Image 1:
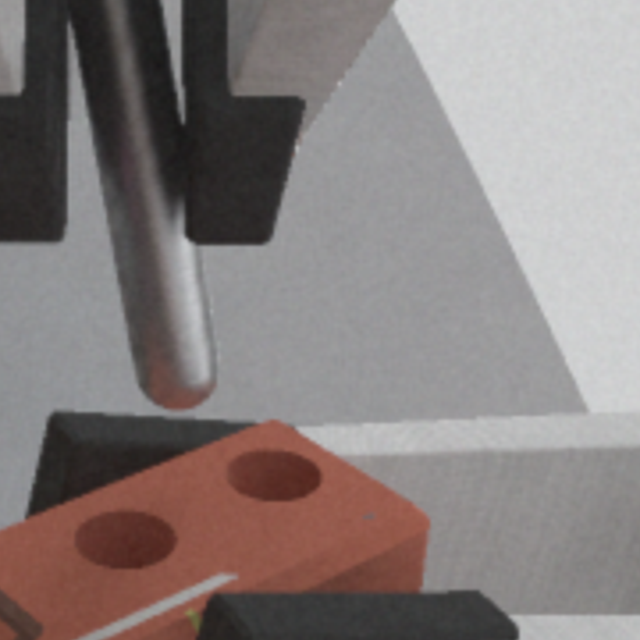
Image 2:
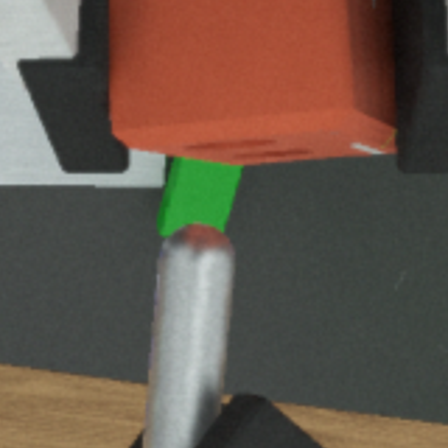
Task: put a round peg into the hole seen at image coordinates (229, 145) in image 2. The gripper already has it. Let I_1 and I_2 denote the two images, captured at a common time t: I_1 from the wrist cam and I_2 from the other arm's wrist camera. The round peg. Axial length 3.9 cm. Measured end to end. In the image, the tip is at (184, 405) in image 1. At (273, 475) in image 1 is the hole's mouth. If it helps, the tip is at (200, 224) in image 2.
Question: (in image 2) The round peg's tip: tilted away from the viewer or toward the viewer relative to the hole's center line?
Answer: Toward
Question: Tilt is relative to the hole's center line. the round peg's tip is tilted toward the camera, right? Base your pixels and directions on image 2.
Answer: yes
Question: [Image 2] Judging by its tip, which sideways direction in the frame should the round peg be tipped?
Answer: Left
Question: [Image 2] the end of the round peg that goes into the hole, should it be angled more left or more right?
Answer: left
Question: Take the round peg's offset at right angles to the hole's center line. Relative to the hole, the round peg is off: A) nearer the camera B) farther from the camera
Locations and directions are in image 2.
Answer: B
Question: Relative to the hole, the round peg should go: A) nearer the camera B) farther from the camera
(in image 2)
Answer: A
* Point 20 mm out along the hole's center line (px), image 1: (285, 258)
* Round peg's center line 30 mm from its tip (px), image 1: (122, 49)
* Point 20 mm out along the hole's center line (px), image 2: (246, 375)
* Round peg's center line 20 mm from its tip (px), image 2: (181, 434)
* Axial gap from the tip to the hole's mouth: 6 mm
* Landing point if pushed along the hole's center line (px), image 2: (195, 153)
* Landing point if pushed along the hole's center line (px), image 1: (182, 472)
